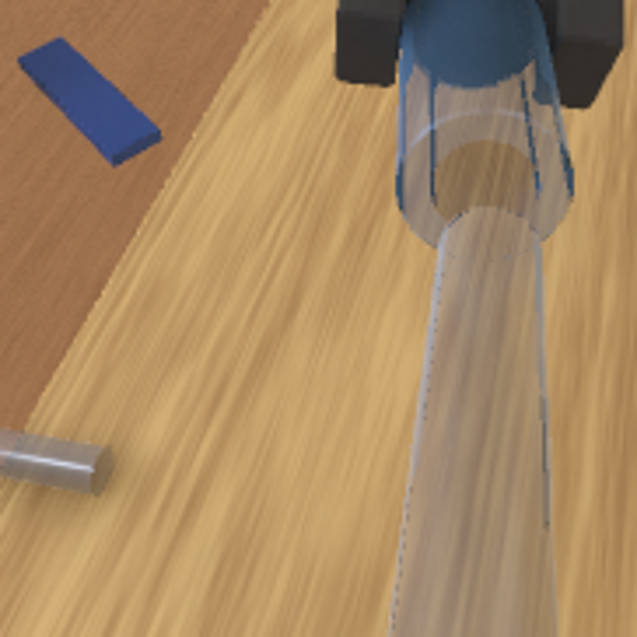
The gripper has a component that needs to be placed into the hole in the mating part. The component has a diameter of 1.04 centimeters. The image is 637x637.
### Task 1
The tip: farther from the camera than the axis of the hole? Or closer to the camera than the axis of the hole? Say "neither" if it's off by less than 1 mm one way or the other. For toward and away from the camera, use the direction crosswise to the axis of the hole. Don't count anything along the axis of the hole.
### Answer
neither
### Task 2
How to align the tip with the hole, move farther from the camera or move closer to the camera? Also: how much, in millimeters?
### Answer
0 mm
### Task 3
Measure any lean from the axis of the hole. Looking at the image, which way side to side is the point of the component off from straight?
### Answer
Right
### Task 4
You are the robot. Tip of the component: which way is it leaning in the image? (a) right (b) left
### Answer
a
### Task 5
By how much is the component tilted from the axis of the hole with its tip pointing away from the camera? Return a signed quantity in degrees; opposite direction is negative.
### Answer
11
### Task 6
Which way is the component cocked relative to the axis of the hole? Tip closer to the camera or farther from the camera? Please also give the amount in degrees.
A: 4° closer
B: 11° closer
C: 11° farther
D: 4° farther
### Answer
C
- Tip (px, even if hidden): (490, 250)
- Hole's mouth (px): (485, 188)
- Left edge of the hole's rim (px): (430, 192)
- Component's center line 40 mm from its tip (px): (476, 556)
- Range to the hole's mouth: 13.3 cm
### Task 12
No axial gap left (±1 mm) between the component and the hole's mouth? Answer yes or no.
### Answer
No
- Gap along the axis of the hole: 10 mm
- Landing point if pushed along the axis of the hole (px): (485, 190)
